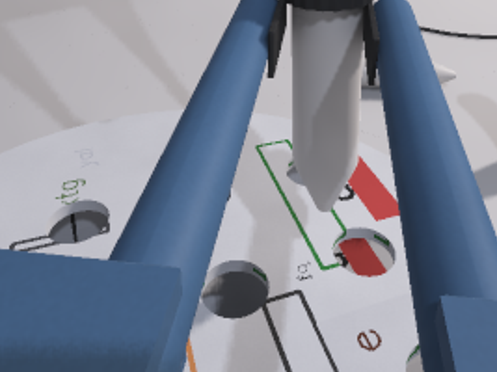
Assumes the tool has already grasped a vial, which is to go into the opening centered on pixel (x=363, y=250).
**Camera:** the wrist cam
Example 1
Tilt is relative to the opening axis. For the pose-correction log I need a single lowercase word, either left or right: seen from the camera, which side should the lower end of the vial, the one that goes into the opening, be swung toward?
left

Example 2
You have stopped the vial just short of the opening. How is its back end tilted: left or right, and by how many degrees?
Left, 2.8°

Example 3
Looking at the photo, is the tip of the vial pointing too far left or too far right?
It's pointing too far right.

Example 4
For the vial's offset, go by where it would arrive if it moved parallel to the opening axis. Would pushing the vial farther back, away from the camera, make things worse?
No

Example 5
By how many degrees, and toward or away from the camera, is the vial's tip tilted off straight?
1.8 degrees, toward the camera.

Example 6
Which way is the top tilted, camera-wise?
Away from the camera.

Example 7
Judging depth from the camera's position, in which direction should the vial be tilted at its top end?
Toward the camera's position

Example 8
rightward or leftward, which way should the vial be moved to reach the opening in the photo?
rightward
